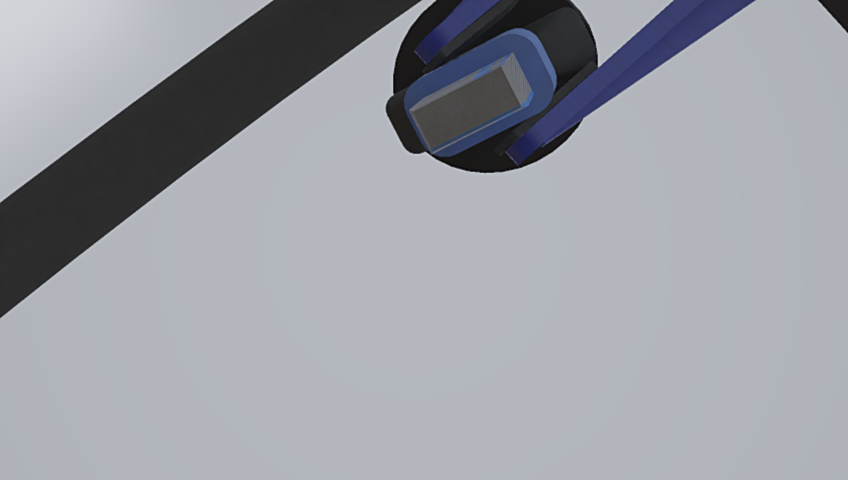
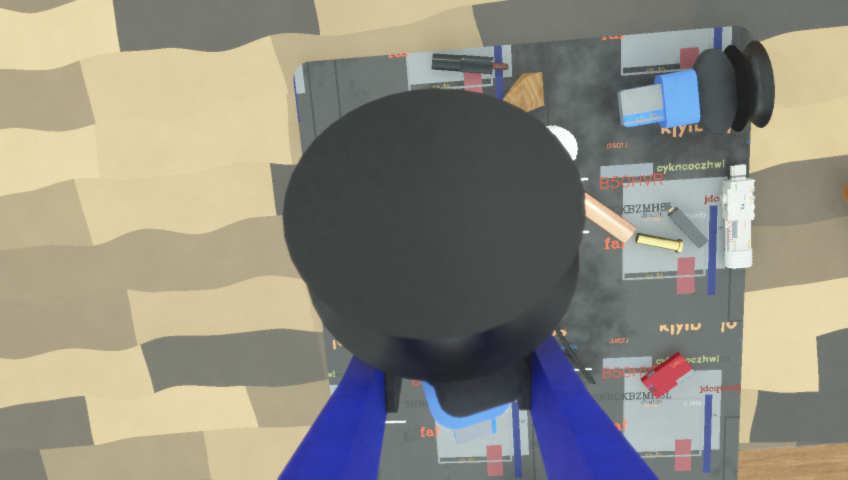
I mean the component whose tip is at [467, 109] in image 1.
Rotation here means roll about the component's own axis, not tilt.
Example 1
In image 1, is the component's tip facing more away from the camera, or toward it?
Toward
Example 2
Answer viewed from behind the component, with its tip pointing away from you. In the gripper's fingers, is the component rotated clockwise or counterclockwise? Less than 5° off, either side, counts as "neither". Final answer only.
Counterclockwise
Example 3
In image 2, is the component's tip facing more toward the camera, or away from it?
Away
